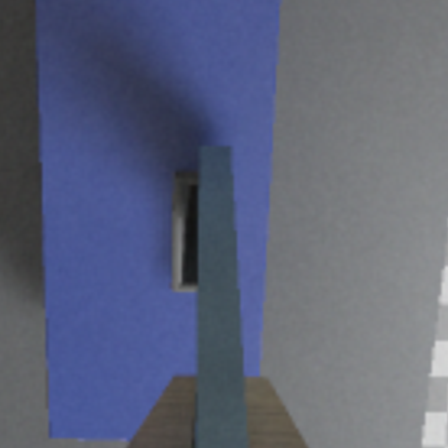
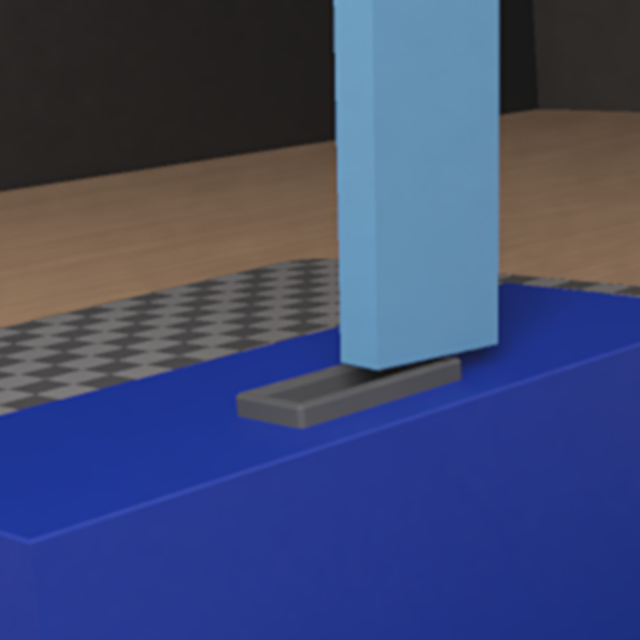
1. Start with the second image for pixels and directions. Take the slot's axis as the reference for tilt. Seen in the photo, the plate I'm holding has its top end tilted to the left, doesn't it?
No
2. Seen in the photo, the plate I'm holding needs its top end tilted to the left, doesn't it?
Yes
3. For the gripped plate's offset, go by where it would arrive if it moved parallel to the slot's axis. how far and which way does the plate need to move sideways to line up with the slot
8.6 mm left
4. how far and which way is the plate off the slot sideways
8.6 mm right
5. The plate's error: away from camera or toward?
Away from the camera.
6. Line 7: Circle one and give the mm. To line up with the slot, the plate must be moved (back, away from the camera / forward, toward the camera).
Forward, toward the camera, 4.9 mm
